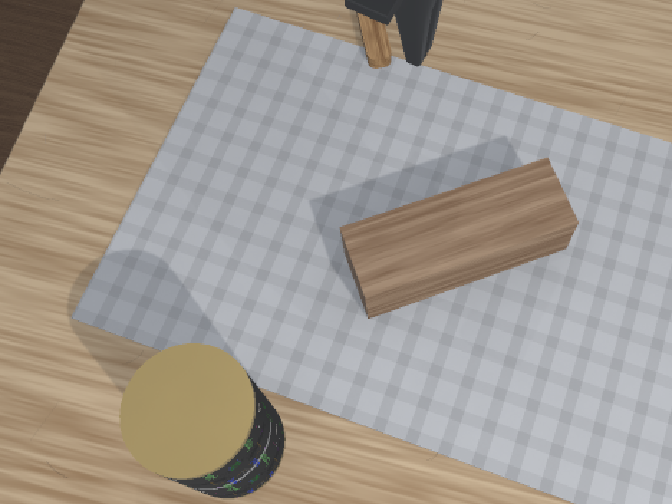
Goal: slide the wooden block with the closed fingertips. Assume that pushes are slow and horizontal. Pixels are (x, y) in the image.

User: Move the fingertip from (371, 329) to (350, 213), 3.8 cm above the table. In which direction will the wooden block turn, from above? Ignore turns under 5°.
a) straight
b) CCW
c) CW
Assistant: c
